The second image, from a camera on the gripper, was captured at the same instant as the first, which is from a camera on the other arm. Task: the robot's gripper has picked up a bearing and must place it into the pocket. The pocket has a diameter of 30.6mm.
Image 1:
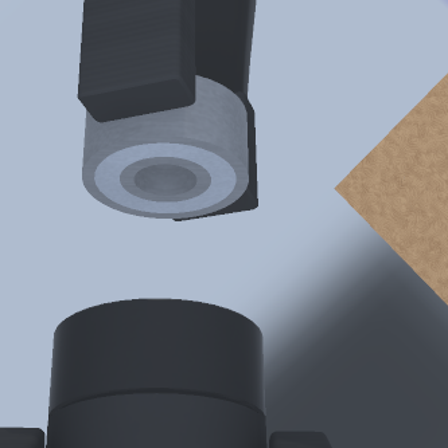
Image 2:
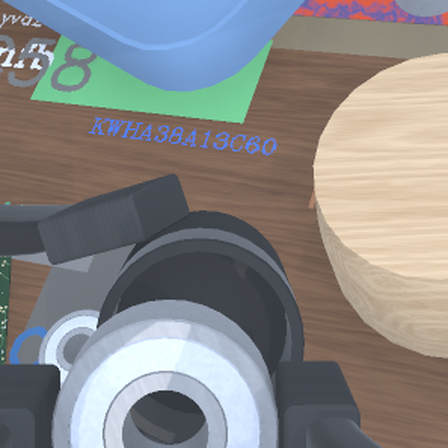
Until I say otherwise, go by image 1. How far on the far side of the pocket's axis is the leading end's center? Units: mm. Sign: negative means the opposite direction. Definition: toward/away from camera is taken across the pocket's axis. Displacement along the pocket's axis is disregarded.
-4.4
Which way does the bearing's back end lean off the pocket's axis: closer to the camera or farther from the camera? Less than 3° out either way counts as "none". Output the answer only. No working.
none
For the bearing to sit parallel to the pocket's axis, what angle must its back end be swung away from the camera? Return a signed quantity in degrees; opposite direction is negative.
-0.1
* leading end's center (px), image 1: (165, 180)
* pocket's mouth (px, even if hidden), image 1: (158, 337)
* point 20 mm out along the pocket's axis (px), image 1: (160, 231)
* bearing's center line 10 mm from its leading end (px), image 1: (166, 132)
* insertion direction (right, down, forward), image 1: [0.01, 0.87, -0.49]
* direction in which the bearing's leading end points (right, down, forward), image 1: [0.00, 0.87, -0.49]
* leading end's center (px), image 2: (169, 404)
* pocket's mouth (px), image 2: (199, 344)
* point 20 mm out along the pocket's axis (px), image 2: (197, 374)
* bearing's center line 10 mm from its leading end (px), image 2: (166, 426)
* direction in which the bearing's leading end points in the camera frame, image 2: [-0.01, 0.02, 1.00]
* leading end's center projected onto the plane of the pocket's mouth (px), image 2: (176, 358)
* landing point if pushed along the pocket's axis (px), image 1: (163, 328)
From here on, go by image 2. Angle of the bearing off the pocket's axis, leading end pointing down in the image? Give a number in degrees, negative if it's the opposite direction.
-0.3
